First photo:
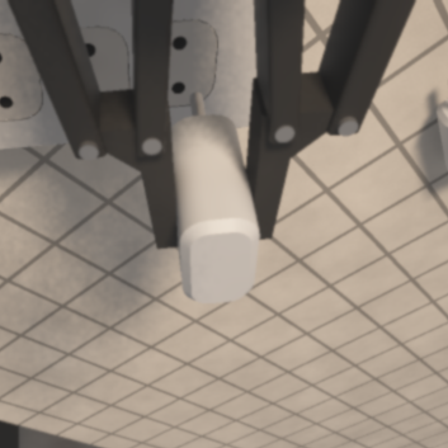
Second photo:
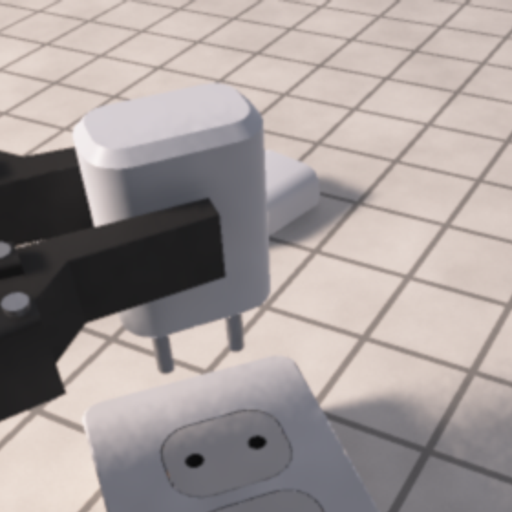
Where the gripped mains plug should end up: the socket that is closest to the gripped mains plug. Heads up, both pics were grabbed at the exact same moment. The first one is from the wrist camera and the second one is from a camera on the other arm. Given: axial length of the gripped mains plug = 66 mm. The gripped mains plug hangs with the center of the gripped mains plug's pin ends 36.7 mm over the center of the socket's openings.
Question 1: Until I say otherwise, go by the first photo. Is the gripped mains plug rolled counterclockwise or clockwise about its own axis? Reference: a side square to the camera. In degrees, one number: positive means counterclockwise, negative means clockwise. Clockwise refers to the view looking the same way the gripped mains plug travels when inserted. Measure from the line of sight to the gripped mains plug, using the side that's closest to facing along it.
-7
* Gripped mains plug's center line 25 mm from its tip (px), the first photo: (204, 169)
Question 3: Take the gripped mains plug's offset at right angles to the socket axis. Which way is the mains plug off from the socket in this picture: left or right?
right
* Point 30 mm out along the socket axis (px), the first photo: (192, 114)
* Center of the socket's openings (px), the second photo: (226, 451)
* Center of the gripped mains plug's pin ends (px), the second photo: (201, 358)
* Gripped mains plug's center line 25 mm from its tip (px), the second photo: (191, 282)
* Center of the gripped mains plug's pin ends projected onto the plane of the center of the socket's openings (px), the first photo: (179, 59)
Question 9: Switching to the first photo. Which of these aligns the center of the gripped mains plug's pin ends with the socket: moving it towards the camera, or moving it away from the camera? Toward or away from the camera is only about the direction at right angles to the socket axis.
Away
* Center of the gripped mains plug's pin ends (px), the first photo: (196, 120)
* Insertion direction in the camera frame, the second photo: [0.02, 0.68, 0.73]
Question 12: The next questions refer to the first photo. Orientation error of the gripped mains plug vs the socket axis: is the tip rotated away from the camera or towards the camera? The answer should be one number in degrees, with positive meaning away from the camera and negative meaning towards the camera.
1
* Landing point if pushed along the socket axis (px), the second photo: (217, 453)
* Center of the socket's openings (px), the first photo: (179, 66)
